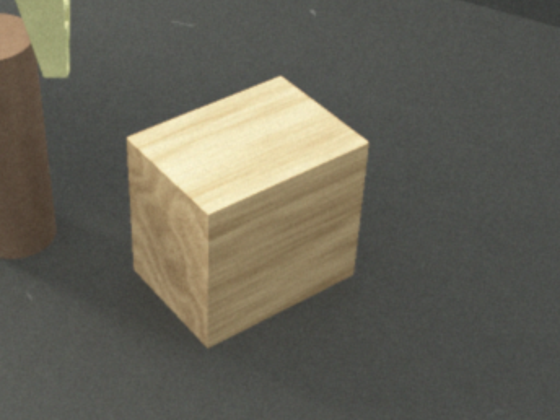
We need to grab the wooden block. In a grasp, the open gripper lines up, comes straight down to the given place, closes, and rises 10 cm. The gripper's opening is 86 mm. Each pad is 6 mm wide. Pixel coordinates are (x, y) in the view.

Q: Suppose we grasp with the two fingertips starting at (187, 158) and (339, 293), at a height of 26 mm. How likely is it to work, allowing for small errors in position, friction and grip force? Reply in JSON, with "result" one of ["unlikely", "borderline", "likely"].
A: {"result": "likely"}
